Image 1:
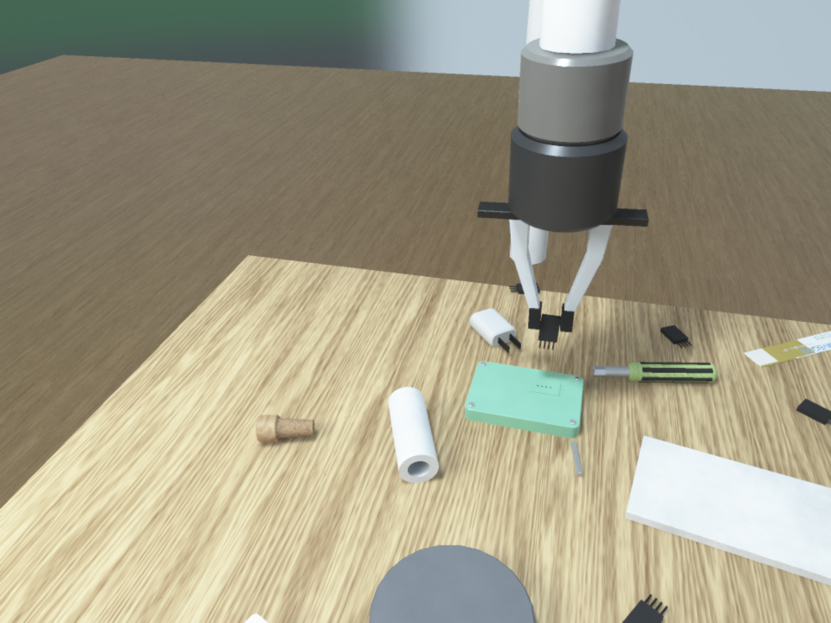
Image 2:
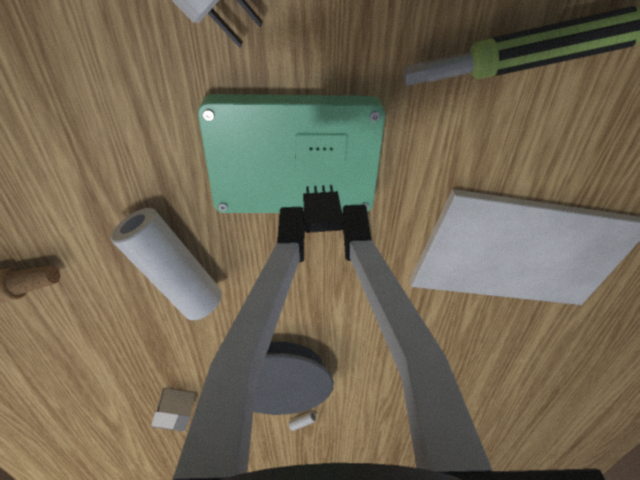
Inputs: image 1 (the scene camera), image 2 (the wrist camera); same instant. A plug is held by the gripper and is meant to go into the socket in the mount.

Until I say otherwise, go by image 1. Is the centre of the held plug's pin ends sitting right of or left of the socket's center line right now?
Left

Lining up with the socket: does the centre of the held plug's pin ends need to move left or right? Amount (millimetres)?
2 mm right
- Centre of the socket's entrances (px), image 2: [321, 148]

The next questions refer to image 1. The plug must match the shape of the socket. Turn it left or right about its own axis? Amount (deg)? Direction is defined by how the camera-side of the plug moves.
3 deg left
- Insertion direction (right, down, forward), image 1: [0.02, 0.83, 0.56]
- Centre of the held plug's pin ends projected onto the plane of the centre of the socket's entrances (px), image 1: [541, 384]
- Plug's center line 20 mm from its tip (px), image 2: [322, 211]
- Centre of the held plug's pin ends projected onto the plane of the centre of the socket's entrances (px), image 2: [316, 145]

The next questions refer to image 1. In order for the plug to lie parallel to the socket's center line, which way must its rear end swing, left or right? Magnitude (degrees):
2 deg left
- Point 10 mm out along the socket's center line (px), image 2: [322, 158]
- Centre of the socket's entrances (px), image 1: [544, 386]
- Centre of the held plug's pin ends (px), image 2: [319, 186]
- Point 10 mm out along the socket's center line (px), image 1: [545, 377]

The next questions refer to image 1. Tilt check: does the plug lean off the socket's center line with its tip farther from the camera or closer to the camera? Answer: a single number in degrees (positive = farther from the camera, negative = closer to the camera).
-3

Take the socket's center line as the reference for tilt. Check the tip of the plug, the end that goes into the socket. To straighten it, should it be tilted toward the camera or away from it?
Away from it
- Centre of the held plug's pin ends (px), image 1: [546, 348]

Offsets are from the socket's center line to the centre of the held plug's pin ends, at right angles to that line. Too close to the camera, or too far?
Too far.

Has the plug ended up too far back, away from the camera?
Yes
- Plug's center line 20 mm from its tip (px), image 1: [549, 328]

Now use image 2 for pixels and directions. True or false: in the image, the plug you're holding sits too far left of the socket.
True

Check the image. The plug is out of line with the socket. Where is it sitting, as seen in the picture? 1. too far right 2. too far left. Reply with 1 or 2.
2
